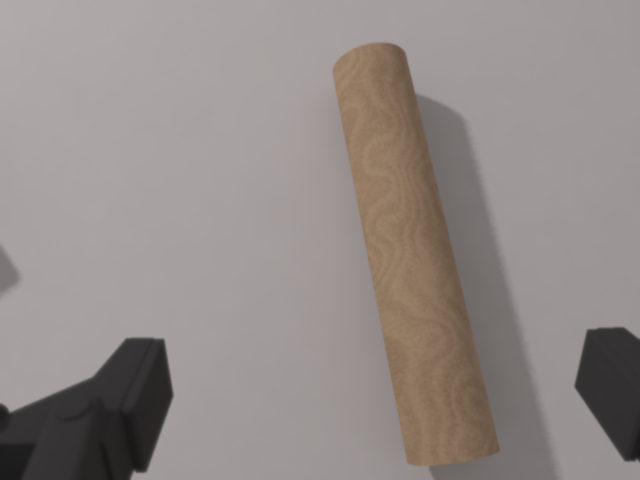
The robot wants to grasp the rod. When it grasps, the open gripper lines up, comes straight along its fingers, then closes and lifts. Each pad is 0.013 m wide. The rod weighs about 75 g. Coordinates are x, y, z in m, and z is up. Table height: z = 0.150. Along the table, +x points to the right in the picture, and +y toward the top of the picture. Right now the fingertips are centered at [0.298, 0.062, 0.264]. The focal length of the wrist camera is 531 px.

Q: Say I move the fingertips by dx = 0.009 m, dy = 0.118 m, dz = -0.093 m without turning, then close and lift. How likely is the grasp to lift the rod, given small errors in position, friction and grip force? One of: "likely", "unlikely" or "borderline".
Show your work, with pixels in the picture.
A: Open fingertips: [275, 82] and [457, 78]
Their height above the table: 0.021 m
Way in: clear.
The fingers overlap it by 0.020 m from their tips.
Width at the pads: 0.031 m
Once gripped, the pads press on it about 15° from head-on.
Weight: about 75 g
Center of mass: [406, 241]
The pads can hold that.
Answer: likely

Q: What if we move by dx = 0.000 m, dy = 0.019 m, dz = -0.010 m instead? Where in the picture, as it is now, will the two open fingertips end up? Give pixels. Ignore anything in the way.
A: [191, 276] and [547, 268]
